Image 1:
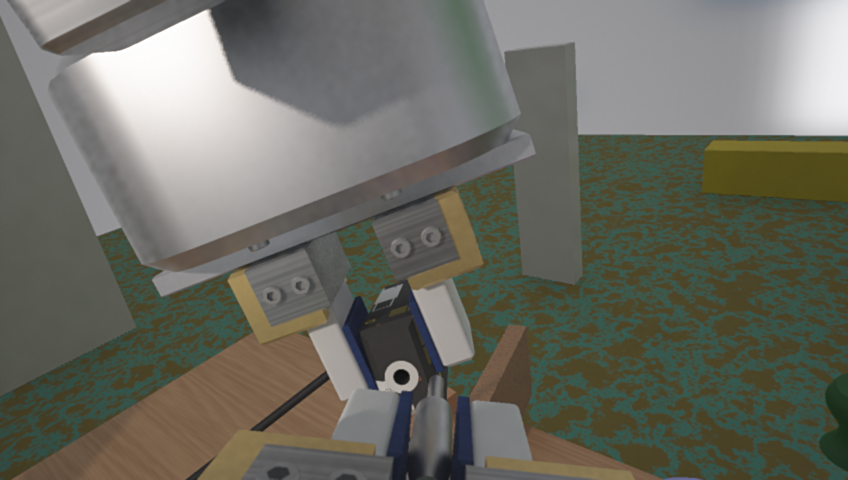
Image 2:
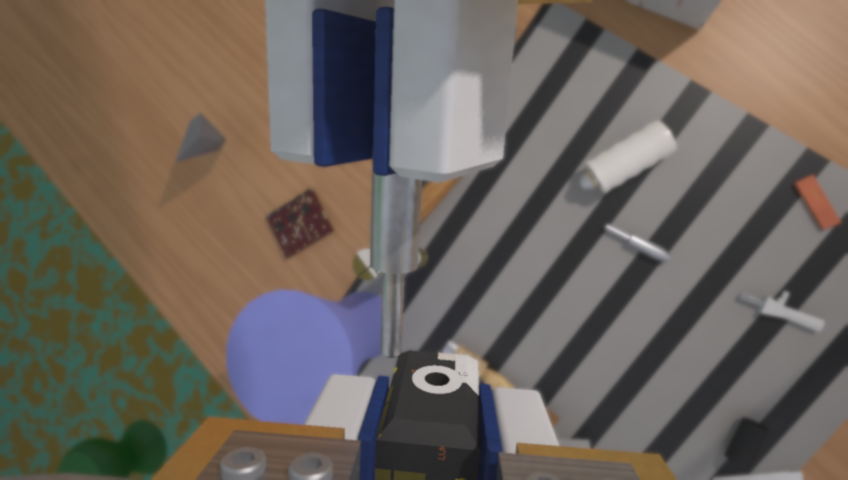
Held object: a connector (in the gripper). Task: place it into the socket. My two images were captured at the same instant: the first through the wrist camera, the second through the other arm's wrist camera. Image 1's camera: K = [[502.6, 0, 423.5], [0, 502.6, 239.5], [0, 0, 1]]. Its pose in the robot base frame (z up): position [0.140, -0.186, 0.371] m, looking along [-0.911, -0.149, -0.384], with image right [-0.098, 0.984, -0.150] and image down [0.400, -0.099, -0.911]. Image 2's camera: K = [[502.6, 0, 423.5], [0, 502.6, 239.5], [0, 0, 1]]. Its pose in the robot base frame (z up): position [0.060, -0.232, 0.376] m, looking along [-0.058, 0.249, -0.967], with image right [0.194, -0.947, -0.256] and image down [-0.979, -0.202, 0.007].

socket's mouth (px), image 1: (401, 377)
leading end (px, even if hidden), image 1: (436, 381)
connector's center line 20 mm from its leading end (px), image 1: (433, 417)
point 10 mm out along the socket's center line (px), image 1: (397, 393)
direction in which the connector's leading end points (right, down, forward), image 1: [0.06, -0.14, 0.99]
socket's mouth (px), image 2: (437, 379)
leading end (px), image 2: (390, 354)
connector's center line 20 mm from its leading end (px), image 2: (394, 254)
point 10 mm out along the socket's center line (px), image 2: (440, 330)
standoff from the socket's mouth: 2.6 mm
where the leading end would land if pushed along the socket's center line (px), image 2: (390, 366)
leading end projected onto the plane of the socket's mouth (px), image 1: (436, 377)

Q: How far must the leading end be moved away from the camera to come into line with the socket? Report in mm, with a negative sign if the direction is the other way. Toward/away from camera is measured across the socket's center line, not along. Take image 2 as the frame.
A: -3.7

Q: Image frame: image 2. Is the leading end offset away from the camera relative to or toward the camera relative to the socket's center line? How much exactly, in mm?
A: 3.7 mm away

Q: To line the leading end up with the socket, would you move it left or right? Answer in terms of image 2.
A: right

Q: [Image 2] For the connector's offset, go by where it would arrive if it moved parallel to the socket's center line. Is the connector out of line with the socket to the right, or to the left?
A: left

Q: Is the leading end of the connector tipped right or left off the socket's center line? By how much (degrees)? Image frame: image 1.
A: 0°

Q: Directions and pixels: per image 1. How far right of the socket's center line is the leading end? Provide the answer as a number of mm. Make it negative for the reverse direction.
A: +9.5

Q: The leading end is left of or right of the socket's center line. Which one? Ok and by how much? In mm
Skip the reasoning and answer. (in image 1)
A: 9.5 mm right
